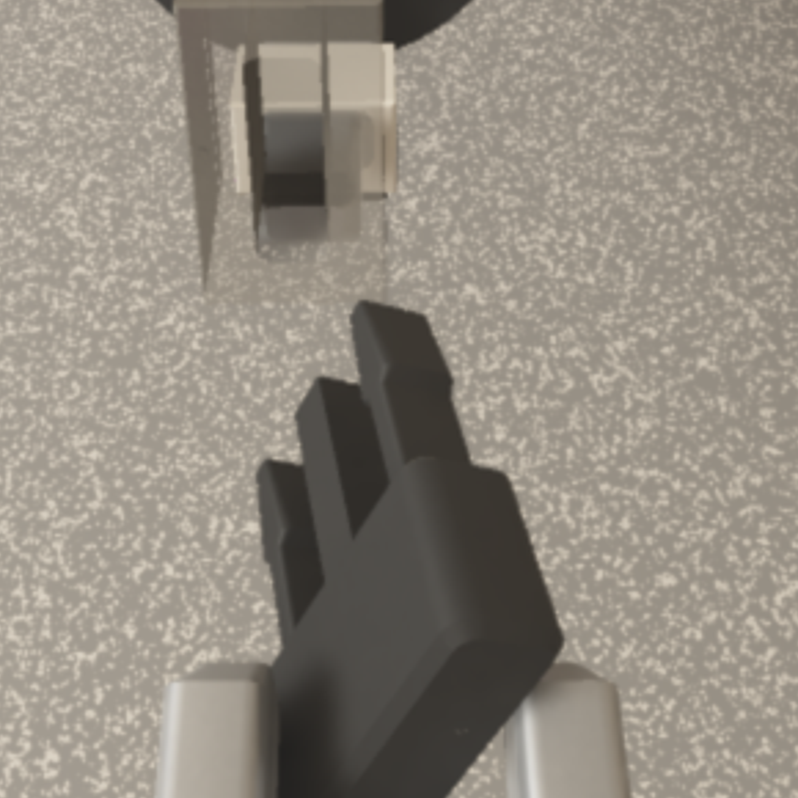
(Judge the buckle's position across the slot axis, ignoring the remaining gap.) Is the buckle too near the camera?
No
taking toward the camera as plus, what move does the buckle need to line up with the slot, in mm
+5.4 mm
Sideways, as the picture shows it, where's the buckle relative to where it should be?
Too far right
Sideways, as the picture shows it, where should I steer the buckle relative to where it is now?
Further left
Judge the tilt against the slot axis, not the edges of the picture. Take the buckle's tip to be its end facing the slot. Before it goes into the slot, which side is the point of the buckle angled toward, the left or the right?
It's angled toward the left.
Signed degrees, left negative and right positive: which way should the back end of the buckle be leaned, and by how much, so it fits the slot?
-11°
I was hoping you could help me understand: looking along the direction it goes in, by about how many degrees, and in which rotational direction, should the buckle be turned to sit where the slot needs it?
27° counterclockwise
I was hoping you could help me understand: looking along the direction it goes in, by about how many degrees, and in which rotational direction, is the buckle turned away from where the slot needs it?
27° clockwise
